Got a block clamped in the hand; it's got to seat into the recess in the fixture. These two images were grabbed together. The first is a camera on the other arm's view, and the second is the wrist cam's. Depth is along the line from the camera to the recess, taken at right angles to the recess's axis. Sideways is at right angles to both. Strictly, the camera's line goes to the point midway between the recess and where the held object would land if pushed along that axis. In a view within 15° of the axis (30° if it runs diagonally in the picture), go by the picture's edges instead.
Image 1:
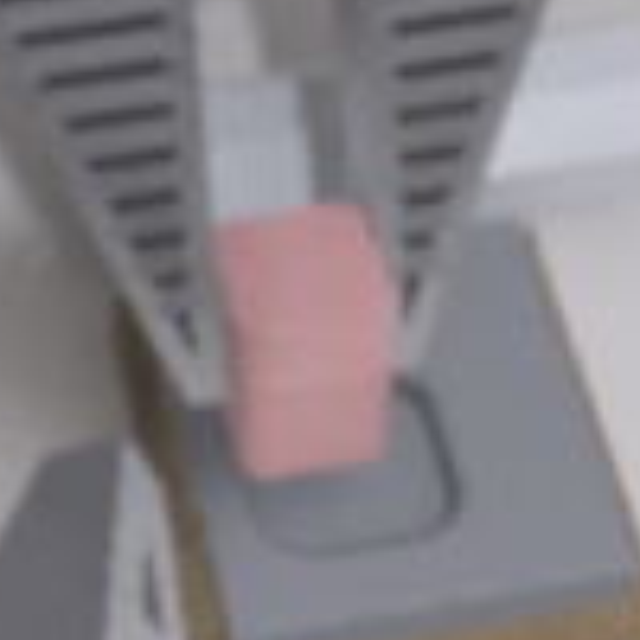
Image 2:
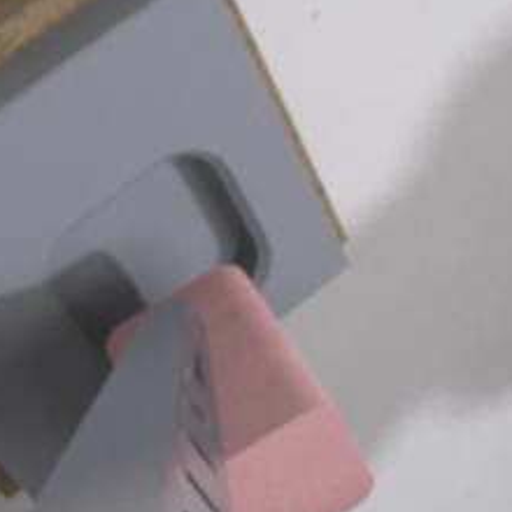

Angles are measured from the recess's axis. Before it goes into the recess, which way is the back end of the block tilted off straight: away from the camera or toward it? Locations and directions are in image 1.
The back end is tilted 8° away from the camera.
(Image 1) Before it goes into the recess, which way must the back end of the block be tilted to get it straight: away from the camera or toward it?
The back end must be tilted 8° toward the camera.
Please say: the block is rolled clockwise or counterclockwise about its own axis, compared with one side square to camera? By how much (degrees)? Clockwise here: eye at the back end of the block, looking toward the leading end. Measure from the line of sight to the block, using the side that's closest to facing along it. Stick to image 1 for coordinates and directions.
Counterclockwise, 13°
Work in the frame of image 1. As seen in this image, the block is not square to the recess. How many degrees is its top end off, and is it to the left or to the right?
3 degrees, to the left
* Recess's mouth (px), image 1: [347, 454]
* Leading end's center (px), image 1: [299, 412]
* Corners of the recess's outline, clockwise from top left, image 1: [229, 389], [417, 357], [469, 521], [272, 556]
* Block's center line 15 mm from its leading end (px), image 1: [299, 330]
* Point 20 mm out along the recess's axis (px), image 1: [356, 366]
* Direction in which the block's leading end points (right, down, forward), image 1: [0.04, 0.69, 0.72]
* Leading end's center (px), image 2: [196, 345]
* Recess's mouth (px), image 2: [162, 271]
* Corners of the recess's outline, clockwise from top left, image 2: [33, 265], [202, 140], [276, 276], [126, 391]
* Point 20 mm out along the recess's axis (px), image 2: [243, 356]
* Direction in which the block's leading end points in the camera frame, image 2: [-0.35, -0.53, 0.77]
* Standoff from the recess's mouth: 8.0 mm
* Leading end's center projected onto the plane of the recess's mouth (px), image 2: [167, 312]
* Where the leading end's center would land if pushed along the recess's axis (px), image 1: [296, 446]
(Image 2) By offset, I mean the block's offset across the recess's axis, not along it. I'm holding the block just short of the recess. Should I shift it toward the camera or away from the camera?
I should shift it toward the camera.
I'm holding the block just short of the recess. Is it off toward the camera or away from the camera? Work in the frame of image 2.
It's off away from the camera.
